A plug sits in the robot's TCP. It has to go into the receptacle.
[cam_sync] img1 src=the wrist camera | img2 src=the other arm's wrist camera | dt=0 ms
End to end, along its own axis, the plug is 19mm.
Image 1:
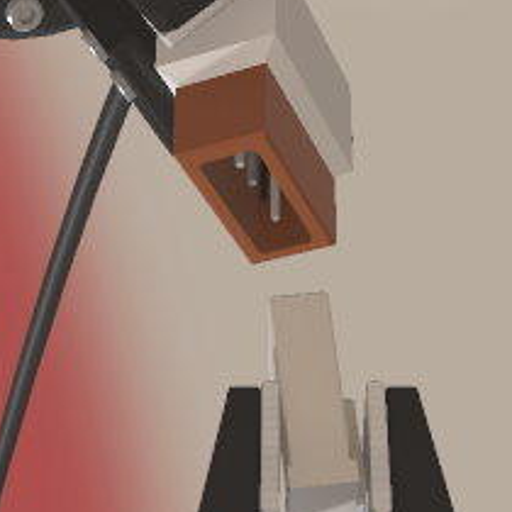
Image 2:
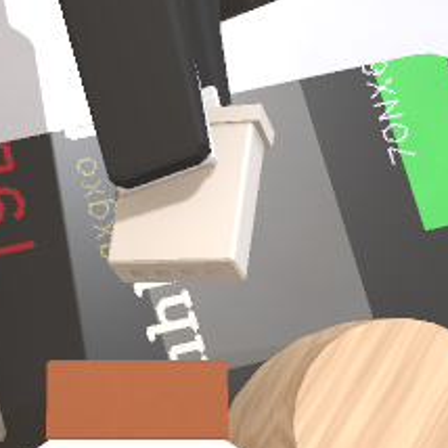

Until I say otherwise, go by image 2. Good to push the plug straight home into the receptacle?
No. Swing the plug's rear end 9 deg left and 4 deg to the near side, pivoting on its leading end. Turn it 22 deg counterclockwise, as seen from its rear end. Shift the plug 4 mm left and 2 mm to the near side. Then guide it straight in.
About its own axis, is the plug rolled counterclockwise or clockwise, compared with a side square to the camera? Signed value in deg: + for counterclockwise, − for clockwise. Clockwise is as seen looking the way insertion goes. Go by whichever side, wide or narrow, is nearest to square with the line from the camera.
-22
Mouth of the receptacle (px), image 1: [258, 204]
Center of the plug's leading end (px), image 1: [296, 328]
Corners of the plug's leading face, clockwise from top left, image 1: [267, 295], [328, 289], [322, 358], [267, 364]
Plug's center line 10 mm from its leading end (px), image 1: [309, 425]
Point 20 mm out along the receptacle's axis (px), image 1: [257, 381]
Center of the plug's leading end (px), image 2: [175, 272]
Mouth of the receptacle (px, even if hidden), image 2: [135, 371]
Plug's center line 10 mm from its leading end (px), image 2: [188, 192]
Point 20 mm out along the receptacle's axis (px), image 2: [134, 198]
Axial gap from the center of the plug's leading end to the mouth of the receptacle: 12 mm
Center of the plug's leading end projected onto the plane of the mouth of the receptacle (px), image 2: [176, 377]
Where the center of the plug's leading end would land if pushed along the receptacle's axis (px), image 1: [295, 226]
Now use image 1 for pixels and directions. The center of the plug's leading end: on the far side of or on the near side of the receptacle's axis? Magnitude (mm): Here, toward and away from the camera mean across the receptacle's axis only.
3 mm to the far side
